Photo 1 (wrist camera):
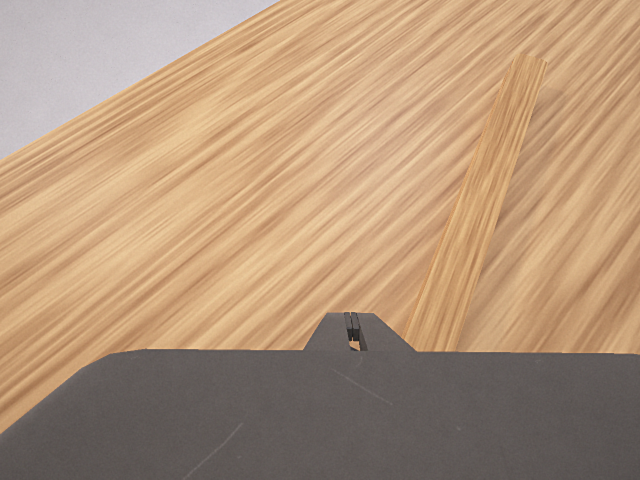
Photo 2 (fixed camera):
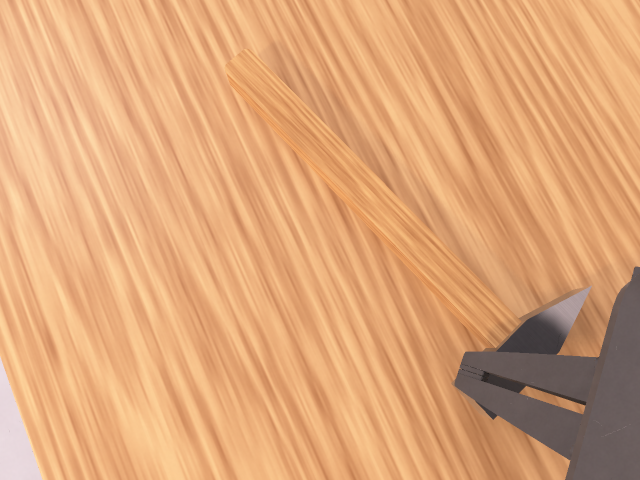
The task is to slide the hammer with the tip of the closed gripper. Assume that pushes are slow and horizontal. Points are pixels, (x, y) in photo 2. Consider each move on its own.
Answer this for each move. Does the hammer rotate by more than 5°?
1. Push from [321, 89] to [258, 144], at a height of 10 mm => Yes
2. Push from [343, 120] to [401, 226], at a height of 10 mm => Yes
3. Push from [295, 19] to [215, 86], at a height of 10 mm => Yes
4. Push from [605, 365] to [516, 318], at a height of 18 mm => Yes
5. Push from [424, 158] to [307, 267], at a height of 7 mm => Yes
